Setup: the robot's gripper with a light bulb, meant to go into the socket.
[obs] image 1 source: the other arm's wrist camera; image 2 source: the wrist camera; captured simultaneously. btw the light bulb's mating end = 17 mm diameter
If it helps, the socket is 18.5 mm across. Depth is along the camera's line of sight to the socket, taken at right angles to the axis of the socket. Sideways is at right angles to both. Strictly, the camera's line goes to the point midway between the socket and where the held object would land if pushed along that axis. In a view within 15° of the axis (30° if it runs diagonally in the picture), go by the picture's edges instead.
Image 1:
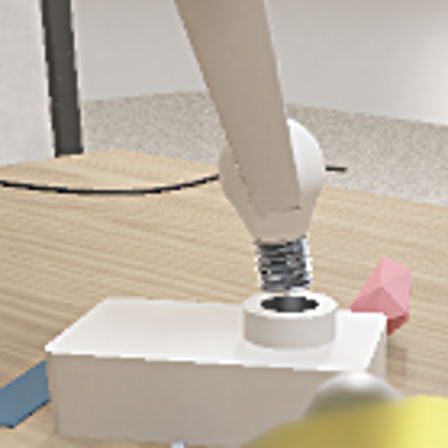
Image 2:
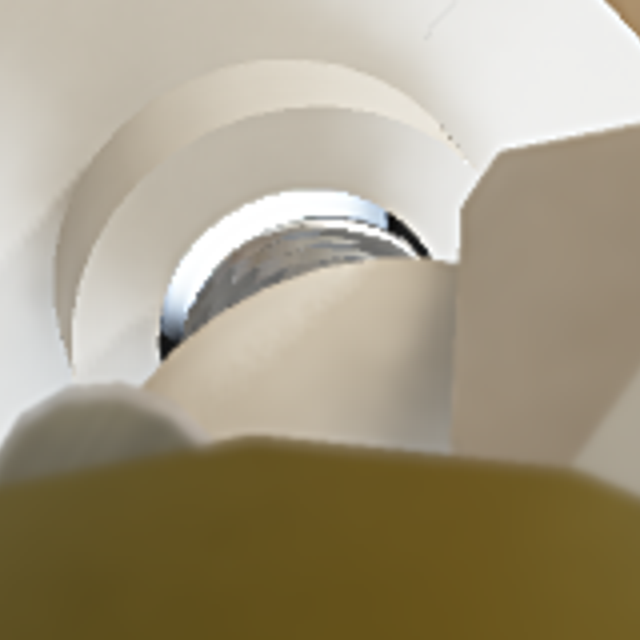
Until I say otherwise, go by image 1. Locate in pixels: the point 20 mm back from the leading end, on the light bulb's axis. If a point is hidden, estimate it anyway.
(278, 224)
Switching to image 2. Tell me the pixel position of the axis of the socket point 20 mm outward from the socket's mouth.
(375, 465)
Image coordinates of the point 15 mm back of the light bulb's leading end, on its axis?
(348, 432)
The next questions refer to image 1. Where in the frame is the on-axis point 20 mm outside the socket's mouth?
(289, 241)
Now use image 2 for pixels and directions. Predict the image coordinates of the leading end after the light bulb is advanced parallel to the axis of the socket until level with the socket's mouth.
(300, 313)
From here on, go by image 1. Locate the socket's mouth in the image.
(289, 304)
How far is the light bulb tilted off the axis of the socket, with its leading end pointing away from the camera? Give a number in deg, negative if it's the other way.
0.0
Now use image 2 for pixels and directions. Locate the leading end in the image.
(317, 344)
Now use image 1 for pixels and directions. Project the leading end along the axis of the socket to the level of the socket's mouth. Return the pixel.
(286, 303)
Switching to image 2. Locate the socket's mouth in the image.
(304, 331)
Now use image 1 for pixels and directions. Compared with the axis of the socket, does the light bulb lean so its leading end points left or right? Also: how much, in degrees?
Right, 6.2 degrees
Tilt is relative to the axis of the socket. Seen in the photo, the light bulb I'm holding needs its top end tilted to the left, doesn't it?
No
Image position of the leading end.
(286, 287)
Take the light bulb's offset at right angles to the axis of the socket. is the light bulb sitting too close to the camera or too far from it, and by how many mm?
too far from the camera, 1 mm
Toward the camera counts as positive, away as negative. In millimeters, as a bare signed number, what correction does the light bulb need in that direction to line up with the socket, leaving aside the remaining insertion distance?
1
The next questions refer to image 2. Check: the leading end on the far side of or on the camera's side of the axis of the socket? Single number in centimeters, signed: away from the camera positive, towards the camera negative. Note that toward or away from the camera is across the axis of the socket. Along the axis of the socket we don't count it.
-0.1
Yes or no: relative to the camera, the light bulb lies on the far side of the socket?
No
